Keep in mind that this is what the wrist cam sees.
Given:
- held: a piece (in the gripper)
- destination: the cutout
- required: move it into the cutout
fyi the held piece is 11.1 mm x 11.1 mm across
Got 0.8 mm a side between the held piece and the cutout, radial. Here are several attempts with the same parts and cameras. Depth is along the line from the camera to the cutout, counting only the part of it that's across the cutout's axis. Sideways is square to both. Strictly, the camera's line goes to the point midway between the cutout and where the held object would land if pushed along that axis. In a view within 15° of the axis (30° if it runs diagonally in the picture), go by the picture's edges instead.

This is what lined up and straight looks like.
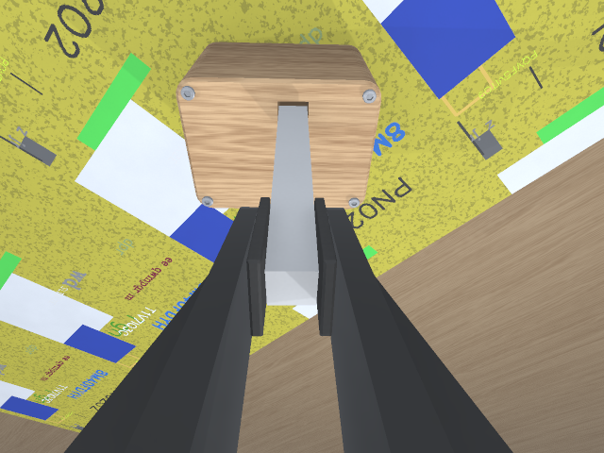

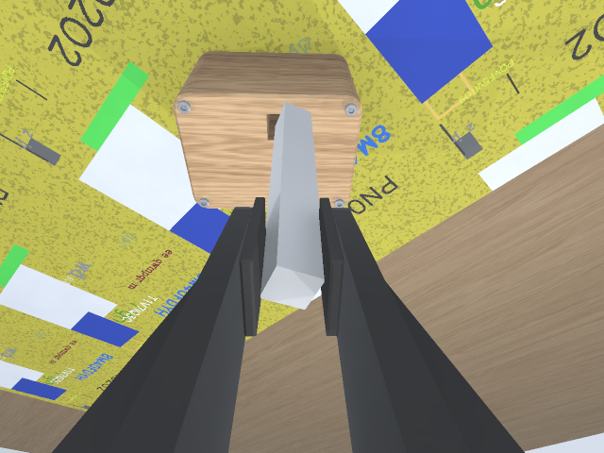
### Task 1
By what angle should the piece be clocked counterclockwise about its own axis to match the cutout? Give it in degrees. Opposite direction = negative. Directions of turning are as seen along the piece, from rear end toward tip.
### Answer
22

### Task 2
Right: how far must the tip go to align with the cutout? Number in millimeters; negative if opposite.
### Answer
-5

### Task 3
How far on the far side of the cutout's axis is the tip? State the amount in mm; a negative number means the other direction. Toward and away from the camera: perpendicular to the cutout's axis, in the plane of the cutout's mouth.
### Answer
-10

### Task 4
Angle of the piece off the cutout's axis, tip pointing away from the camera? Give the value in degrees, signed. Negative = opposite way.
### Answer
3

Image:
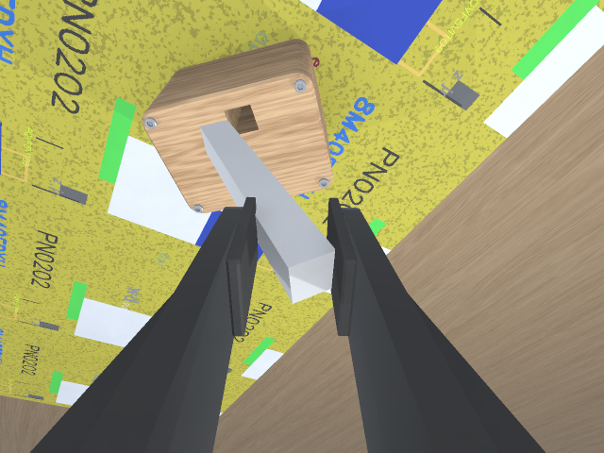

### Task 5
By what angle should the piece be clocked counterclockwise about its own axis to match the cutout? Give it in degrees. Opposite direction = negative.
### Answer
10

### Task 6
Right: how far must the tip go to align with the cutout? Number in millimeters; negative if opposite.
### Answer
8

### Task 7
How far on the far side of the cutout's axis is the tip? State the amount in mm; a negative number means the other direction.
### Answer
-2

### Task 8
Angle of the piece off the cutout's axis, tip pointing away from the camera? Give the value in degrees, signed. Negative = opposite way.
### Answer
15

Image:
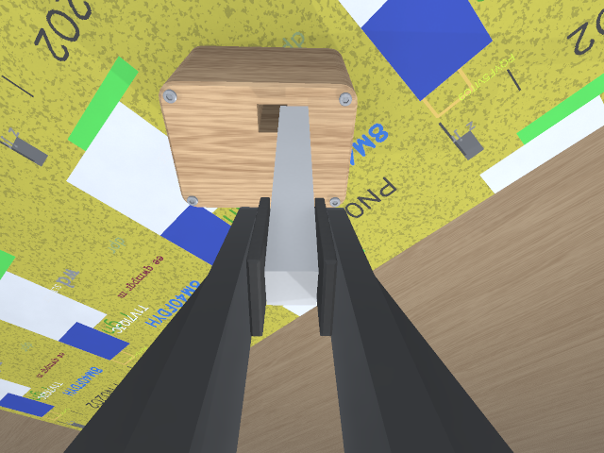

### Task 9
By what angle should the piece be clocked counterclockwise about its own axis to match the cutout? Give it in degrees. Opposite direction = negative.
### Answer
0

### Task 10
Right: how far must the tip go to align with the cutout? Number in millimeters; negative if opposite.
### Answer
-9

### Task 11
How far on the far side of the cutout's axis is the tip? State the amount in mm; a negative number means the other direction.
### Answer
-4

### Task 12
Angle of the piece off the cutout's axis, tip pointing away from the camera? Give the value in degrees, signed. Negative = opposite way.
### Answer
0

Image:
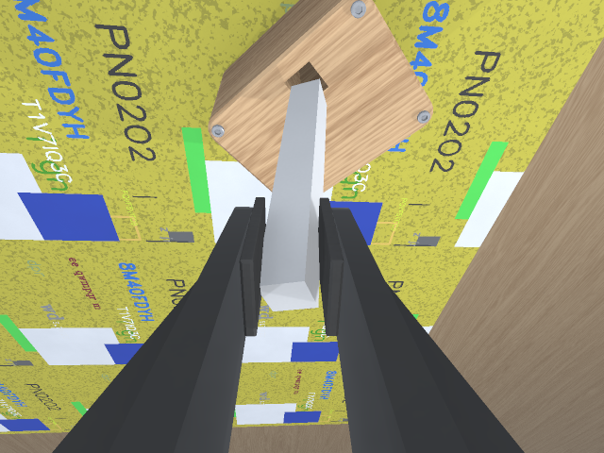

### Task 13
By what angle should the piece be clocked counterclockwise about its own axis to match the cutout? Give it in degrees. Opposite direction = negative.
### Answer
22

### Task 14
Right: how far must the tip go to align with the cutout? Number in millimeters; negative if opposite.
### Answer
0

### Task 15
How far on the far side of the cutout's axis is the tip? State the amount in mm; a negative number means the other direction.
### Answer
2

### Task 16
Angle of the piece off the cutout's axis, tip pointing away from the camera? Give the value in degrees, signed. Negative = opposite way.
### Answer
-4

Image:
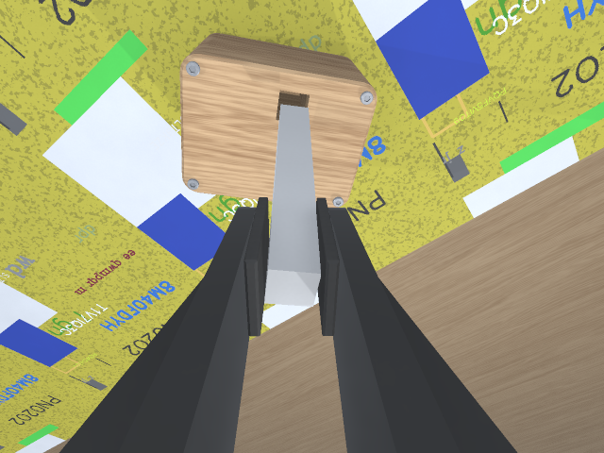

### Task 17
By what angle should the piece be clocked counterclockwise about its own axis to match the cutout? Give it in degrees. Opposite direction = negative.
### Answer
-2

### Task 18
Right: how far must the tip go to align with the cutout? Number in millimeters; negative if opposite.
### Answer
0

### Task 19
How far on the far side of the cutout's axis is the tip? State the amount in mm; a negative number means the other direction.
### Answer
2

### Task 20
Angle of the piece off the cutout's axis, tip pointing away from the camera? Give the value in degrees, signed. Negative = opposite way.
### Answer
-4

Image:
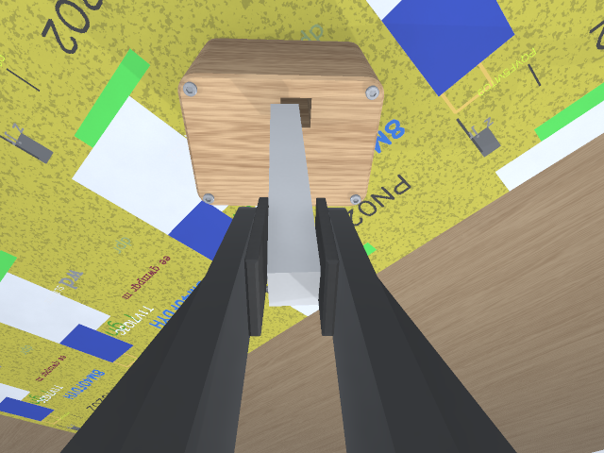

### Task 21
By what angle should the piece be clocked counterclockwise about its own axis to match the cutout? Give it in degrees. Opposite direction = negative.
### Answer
0

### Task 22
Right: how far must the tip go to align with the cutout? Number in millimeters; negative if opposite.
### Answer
4

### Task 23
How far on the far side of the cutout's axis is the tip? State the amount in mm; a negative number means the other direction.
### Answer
0

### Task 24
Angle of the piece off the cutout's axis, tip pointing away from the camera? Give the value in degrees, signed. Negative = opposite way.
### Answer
0

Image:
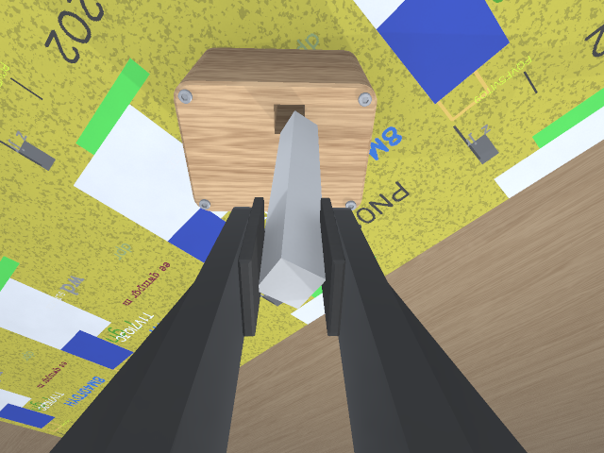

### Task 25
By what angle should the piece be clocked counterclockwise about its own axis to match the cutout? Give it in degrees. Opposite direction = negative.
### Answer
32

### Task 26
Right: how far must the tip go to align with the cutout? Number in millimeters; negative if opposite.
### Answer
-4

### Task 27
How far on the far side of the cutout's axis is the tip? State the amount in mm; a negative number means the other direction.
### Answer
3

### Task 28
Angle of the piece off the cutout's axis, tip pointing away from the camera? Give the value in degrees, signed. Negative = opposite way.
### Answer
2
